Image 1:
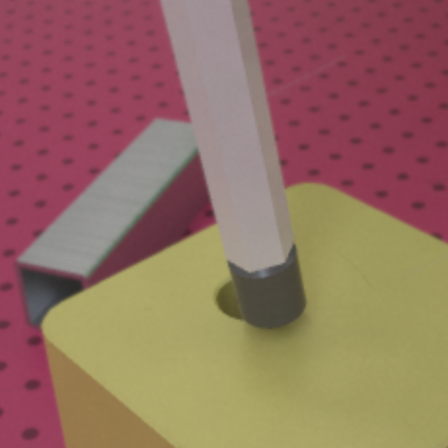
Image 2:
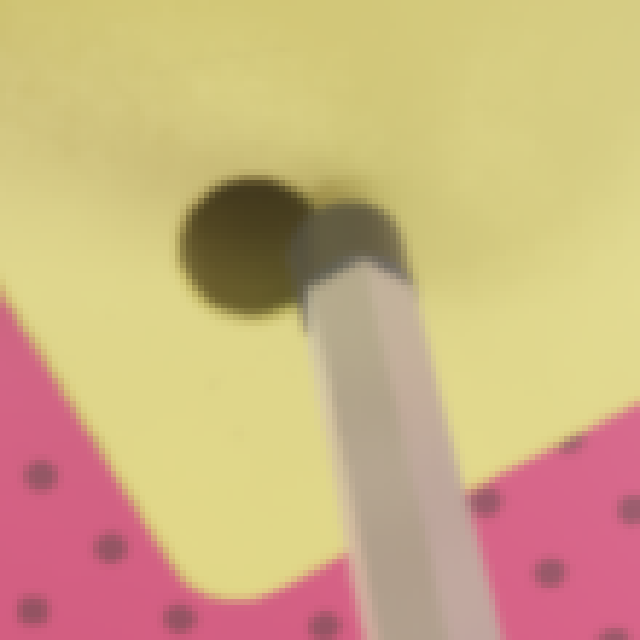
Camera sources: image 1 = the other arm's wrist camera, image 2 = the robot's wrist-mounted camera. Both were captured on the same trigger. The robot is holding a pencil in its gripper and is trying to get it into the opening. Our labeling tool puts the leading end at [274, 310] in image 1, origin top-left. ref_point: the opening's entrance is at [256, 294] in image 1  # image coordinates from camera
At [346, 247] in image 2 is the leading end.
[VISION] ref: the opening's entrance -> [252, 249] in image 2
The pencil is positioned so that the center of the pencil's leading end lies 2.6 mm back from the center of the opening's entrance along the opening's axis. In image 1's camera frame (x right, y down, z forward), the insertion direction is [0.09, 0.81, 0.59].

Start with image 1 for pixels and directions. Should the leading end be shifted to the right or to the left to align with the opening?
Left
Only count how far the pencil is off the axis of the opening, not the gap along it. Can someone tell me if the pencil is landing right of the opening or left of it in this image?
It's landing right of it.
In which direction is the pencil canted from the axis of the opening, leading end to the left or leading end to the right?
Right
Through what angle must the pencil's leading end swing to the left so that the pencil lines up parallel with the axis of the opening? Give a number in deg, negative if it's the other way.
+8
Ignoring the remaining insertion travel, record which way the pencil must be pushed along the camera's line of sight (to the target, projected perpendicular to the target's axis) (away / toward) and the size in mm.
Away, 7.6 mm
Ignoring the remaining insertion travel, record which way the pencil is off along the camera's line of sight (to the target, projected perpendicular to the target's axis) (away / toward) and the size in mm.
Toward, 7.6 mm
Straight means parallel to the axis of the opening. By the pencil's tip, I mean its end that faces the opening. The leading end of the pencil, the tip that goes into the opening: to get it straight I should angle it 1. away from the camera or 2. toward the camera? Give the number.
2
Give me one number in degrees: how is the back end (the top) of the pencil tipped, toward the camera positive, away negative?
+4°
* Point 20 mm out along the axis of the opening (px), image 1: [251, 185]
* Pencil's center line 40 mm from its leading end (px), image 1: [221, 77]
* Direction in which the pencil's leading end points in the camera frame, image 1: [0.23, 0.75, 0.62]
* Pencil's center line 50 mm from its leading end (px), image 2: [416, 567]
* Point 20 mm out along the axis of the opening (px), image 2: [263, 331]
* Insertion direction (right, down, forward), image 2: [-0.03, -0.46, 0.89]
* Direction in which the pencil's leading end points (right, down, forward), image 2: [-0.07, -0.59, 0.81]
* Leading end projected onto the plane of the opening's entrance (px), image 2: [344, 237]
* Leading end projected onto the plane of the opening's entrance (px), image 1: [274, 323]
